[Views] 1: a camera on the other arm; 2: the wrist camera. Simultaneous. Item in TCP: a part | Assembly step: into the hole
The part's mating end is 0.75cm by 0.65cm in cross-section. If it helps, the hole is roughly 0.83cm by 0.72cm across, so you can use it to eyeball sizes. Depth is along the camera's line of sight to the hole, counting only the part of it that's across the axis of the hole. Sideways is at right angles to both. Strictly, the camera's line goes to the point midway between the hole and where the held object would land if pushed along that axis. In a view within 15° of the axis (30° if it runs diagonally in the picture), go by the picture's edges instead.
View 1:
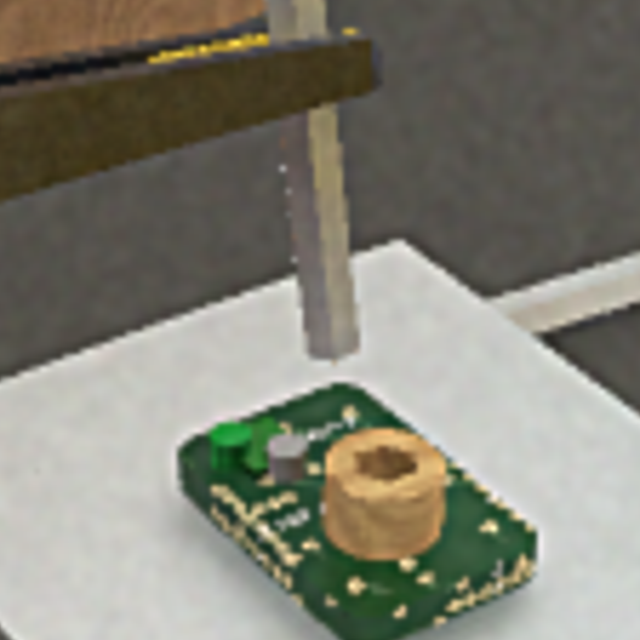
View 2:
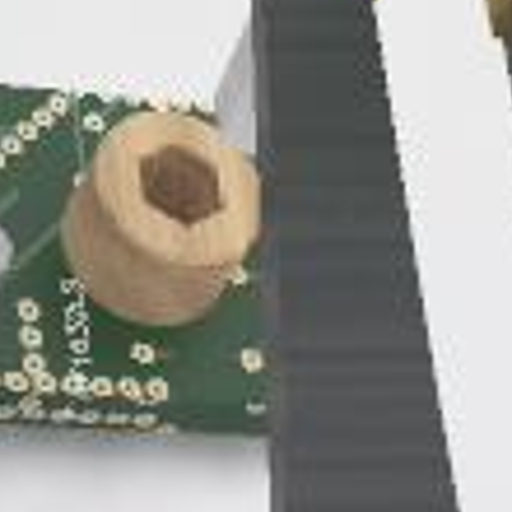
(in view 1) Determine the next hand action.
Swing the part's tail end 7 degrees right and 3 degrees closer to the camera, pivoting on its tip. Shift the part 6.9 mm right and 3.0 mm farther from the camera. Then push it straight in.
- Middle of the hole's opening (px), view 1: (384, 462)
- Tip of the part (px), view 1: (333, 349)
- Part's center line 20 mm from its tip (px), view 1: (316, 202)
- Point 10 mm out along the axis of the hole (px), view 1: (387, 397)
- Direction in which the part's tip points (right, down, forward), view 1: [0.05, 0.78, 0.62]
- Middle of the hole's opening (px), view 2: (181, 183)
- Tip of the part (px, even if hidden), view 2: (255, 122)
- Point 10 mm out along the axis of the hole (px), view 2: (221, 114)
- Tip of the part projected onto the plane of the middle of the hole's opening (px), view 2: (174, 257)
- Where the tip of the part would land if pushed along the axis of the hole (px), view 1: (329, 474)
